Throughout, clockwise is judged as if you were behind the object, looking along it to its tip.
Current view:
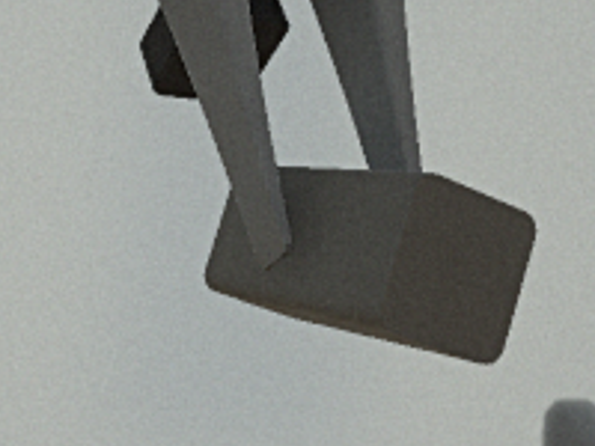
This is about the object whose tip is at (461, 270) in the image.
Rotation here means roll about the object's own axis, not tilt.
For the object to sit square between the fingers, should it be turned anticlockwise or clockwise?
Clockwise
